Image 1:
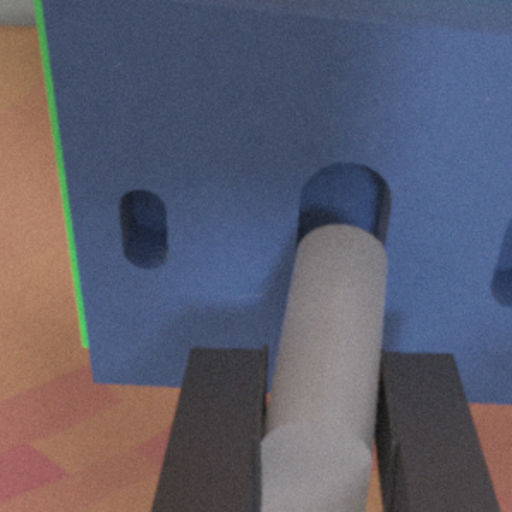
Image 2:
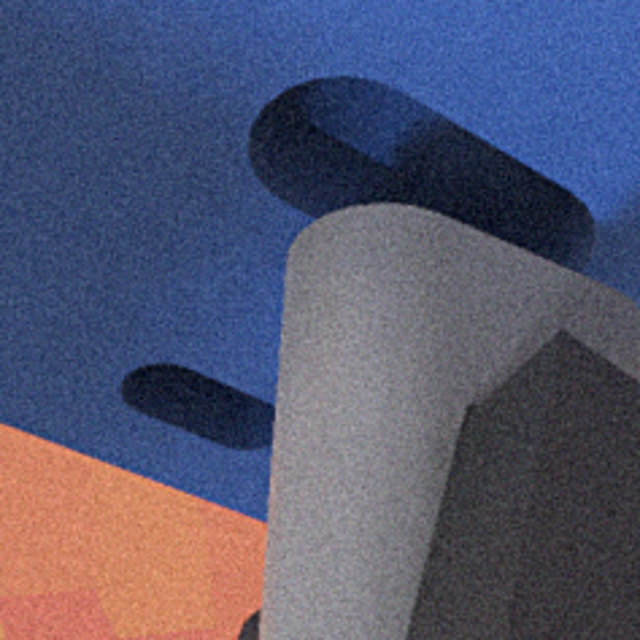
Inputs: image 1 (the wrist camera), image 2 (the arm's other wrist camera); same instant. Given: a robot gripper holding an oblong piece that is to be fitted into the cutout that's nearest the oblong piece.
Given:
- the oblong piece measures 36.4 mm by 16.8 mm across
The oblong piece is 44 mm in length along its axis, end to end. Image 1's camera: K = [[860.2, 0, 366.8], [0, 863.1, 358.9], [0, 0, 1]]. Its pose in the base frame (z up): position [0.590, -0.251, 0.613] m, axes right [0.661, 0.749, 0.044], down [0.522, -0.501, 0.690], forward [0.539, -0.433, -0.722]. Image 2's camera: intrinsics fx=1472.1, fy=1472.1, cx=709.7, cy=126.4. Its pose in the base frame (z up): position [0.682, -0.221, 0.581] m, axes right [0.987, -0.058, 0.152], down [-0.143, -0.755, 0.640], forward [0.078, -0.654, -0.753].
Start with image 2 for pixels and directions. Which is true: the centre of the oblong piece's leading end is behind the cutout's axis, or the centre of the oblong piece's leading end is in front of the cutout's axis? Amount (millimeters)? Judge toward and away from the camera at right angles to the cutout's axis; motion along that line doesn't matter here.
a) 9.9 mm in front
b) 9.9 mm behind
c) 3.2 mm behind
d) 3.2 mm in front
c
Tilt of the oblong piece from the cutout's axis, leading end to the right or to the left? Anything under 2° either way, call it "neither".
neither
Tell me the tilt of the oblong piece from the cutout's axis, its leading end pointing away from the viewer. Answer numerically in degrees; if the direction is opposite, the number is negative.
-7.5
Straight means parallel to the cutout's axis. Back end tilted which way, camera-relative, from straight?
Away from the camera.
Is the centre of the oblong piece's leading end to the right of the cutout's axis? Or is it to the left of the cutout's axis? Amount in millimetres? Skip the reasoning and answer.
3.8 mm right
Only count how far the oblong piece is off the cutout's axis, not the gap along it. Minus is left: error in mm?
3.8 mm
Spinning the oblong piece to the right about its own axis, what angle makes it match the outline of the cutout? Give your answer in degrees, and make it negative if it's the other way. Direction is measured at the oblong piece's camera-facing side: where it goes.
2.8
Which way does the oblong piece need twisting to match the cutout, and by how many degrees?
Clockwise, 2.8°
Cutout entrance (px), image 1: (340, 245)
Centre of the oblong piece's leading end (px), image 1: (339, 299)
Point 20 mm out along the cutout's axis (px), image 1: (343, 311)
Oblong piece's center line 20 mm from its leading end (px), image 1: (329, 378)
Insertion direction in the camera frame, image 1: [-0.04, -0.69, 0.72]
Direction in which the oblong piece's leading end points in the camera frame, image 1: [0.07, -0.74, 0.67]
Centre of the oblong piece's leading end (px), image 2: (474, 299)
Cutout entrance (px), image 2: (430, 197)
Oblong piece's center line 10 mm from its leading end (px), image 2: (477, 392)
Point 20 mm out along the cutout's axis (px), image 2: (432, 355)
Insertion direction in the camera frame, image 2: [-0.15, -0.64, 0.75]
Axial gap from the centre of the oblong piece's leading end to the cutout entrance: 10.7 mm
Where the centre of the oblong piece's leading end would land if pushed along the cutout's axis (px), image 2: (471, 220)
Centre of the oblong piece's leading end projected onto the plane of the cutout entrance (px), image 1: (338, 265)
